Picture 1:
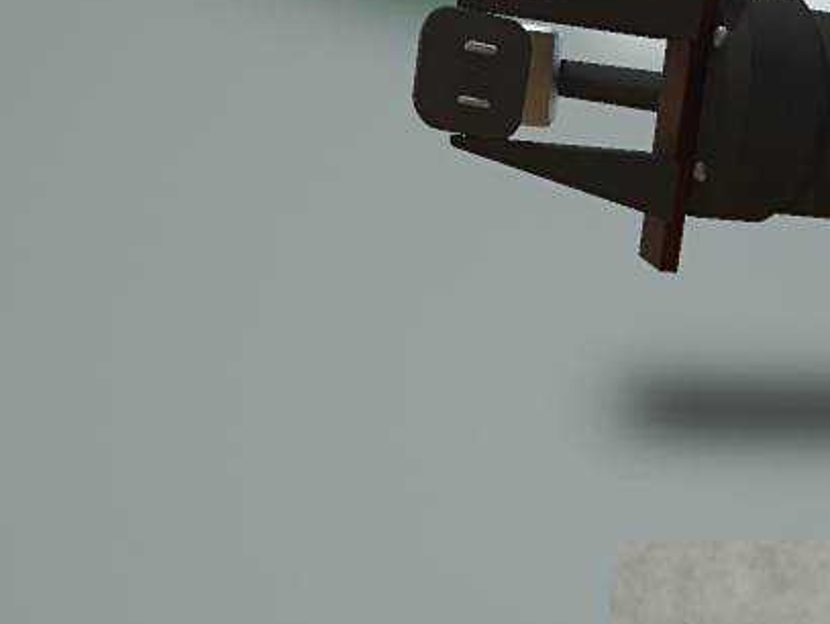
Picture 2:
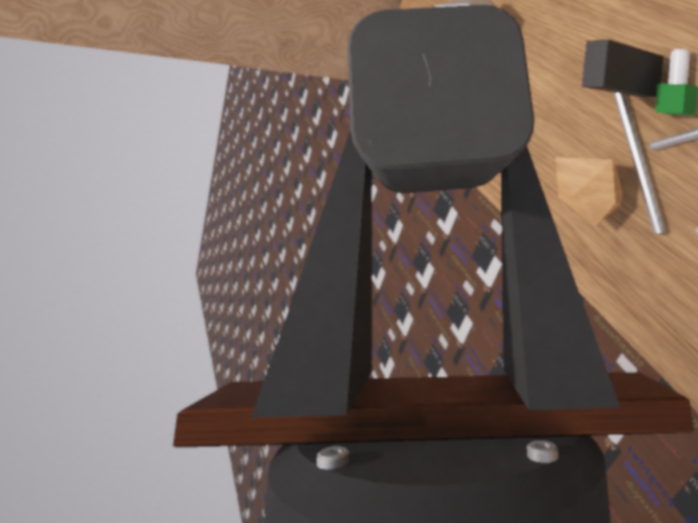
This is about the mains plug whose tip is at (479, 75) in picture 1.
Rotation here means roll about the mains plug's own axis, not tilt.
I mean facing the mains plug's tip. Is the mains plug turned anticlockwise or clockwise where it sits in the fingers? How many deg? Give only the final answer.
4 degrees clockwise
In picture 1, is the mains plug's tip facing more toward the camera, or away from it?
toward
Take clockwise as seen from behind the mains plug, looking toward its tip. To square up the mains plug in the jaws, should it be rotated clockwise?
yes
